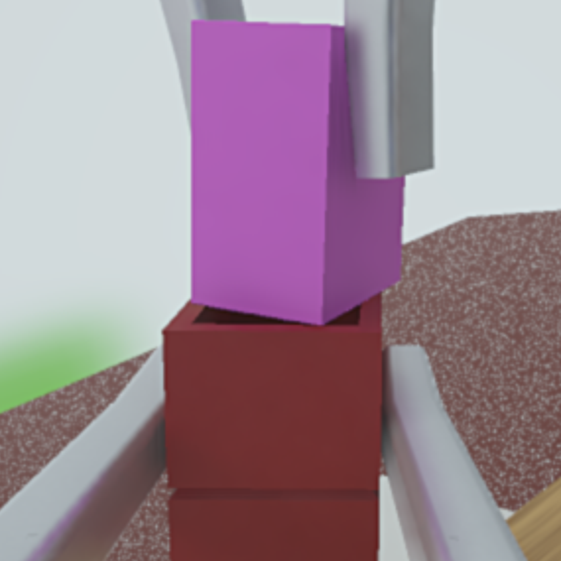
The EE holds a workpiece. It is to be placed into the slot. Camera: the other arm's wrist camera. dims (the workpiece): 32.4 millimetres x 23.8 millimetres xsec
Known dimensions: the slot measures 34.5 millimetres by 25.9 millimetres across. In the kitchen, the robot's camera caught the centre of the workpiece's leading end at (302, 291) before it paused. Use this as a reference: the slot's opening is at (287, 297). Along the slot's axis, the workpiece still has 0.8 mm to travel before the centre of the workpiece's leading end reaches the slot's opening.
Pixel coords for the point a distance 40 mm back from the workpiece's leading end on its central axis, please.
(308, 58)
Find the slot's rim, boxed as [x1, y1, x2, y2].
[190, 275, 363, 325]
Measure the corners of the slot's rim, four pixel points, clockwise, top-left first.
(229, 275), (363, 276), (359, 325), (190, 324)
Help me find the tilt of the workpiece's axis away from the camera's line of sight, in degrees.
75°
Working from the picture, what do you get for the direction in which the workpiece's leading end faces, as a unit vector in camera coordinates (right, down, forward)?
[-0.05, 0.98, 0.21]
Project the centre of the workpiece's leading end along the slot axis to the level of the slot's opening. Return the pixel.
(302, 296)
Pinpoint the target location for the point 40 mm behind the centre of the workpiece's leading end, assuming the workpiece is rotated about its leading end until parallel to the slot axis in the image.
(301, 58)
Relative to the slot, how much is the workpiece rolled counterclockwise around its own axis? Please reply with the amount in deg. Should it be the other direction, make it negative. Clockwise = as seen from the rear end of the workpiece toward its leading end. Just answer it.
-23
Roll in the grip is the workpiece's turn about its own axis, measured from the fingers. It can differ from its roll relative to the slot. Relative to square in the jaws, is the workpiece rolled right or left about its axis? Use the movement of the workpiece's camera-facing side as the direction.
right
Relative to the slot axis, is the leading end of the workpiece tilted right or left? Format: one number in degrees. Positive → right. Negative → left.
-2
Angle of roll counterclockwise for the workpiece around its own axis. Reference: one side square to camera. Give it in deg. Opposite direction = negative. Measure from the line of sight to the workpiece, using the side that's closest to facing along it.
-28
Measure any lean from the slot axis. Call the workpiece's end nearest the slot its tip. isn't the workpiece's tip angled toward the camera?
no
